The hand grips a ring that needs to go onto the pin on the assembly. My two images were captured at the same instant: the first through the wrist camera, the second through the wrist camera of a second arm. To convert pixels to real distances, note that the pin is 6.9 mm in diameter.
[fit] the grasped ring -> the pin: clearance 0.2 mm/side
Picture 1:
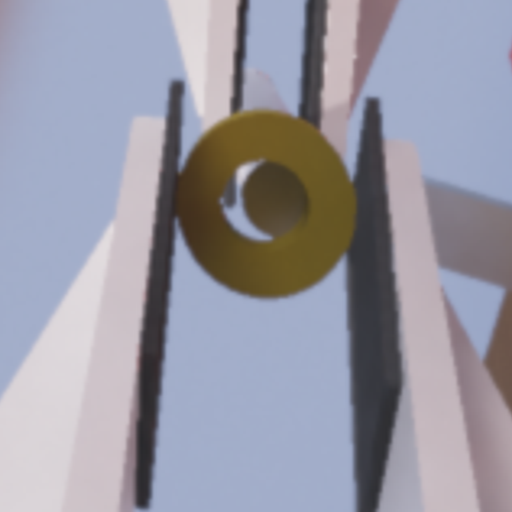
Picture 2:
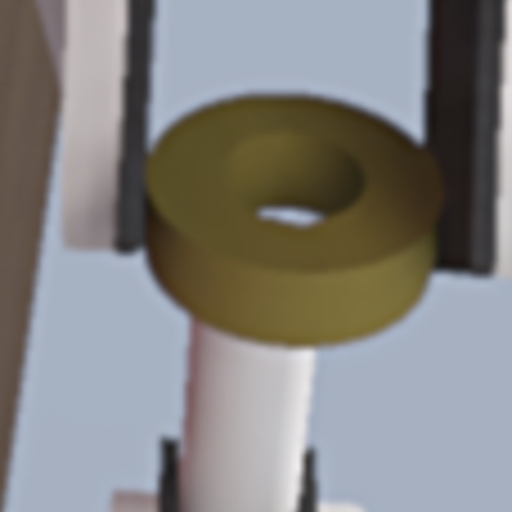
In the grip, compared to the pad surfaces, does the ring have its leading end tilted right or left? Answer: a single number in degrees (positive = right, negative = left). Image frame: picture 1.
0
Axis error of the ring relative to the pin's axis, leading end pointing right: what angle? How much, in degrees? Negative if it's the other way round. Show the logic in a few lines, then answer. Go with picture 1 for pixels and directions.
Leading end at (263, 196)
10 mm back along its center line: (268, 214)
If it were straight, that would be at (267, 214)
The difference has a component of 0.5 px right
At about 12.35 px/mm, that's 0.5 / 12.35 = 0.0 mm
Its back end leans asin(0.0 / 10) = 0° that way
Answer: 0
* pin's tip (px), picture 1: (279, 198)
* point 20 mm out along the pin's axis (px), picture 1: (291, 239)
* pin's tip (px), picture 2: (258, 254)
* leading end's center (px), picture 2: (285, 254)
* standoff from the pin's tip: 0.2 mm
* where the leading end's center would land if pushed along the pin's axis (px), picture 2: (285, 256)
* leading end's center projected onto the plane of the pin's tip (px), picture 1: (263, 196)
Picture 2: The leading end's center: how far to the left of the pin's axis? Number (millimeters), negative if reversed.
-1.4
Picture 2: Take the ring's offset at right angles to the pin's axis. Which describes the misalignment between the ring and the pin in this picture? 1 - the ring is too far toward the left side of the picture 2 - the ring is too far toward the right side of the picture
2
